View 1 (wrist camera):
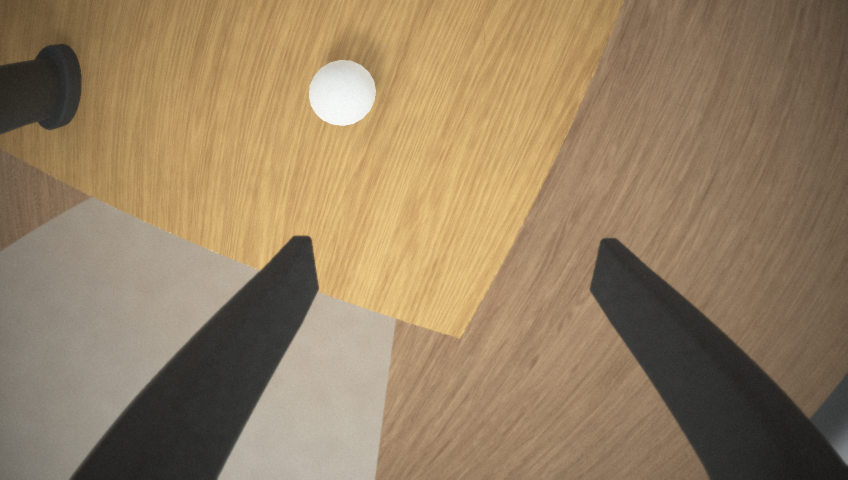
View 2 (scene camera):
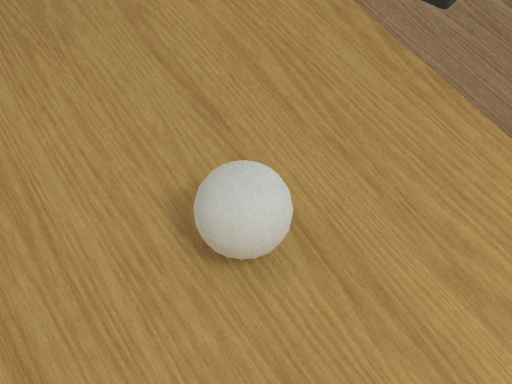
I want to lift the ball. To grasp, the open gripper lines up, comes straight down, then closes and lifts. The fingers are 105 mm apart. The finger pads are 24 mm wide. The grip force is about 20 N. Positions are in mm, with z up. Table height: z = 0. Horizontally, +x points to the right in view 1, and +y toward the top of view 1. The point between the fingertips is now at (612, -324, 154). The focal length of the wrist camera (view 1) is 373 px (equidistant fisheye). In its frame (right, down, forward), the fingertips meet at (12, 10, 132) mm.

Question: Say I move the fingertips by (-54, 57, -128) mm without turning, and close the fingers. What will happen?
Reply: It's held firmly, and lifts cleanly.
